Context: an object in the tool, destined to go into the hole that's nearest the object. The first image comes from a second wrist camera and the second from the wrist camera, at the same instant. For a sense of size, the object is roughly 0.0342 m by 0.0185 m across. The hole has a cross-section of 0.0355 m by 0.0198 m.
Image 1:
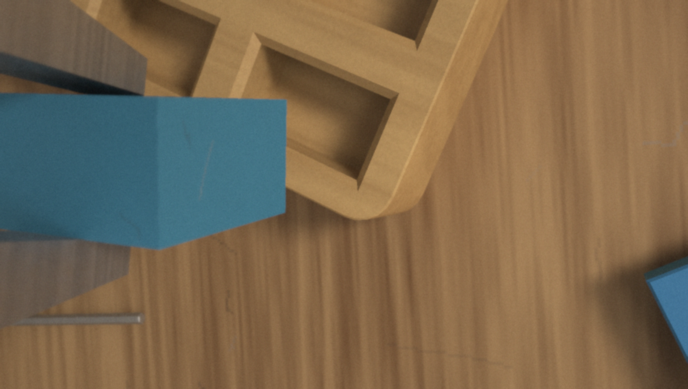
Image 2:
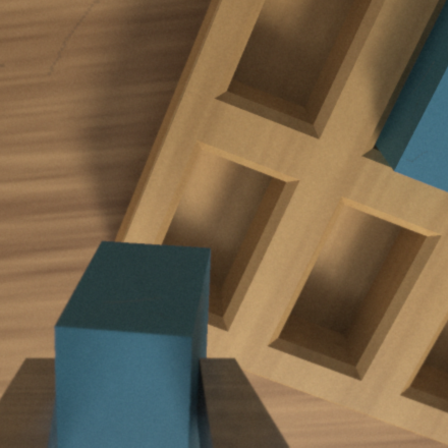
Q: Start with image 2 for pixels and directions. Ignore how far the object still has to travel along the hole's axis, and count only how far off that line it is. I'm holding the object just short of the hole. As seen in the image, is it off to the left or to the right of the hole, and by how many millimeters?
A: To the left, 11 mm
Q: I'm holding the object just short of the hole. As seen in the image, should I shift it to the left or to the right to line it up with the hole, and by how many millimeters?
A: To the right, 11 mm
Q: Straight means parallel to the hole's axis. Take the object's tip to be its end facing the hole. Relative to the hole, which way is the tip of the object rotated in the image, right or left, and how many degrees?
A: Right, 5.3 degrees
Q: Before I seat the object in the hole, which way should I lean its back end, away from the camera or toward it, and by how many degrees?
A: Away from the camera, by 1.7 degrees.
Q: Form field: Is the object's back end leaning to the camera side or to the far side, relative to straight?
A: The back end leans 1.7° to the camera side.
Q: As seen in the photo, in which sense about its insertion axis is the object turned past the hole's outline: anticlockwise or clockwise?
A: anticlockwise
